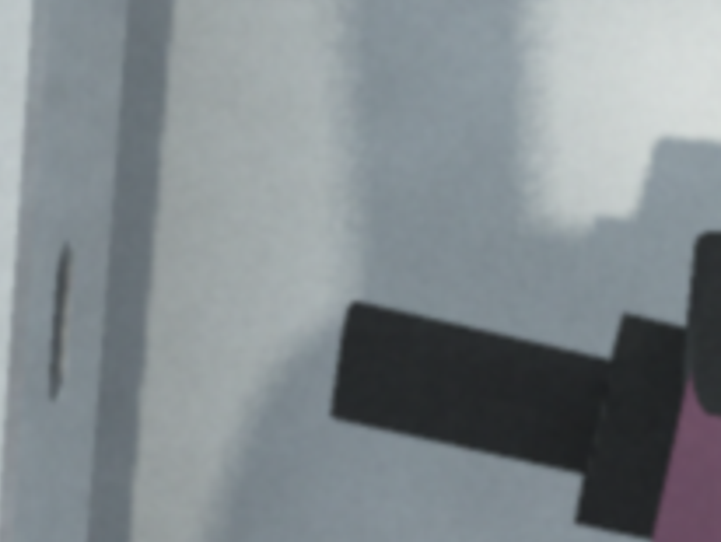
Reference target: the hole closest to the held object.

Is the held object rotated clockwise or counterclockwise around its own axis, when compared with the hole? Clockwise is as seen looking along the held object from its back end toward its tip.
Counterclockwise

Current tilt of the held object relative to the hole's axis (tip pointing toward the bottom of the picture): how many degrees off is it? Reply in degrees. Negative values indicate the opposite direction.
-5

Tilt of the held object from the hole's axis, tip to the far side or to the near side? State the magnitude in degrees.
Near side, 1°

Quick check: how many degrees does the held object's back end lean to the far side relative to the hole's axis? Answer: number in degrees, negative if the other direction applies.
1
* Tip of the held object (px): (340, 359)
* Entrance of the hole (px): (62, 322)
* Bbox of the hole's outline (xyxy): [49, 242, 75, 402]
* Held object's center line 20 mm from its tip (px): (619, 423)
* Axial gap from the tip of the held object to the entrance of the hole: 19 mm
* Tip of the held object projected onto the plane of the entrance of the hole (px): (61, 323)
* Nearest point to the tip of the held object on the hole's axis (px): (340, 359)
